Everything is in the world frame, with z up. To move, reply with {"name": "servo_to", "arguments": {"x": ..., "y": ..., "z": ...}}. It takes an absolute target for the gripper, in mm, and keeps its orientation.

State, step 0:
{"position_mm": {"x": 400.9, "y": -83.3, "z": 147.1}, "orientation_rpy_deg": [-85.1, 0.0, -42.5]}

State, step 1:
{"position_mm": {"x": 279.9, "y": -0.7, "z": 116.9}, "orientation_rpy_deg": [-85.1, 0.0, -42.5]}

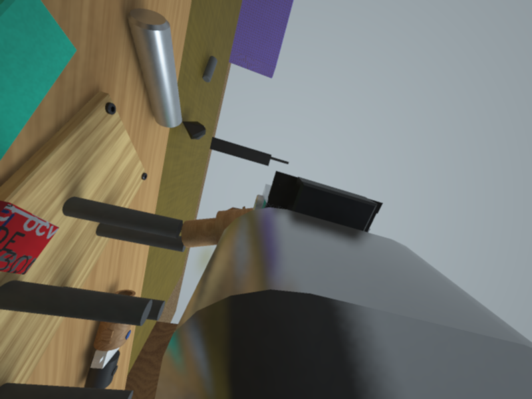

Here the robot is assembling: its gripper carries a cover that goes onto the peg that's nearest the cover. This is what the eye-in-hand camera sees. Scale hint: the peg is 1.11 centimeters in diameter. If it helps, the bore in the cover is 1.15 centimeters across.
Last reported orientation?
[-85.1, 0.0, -42.5]
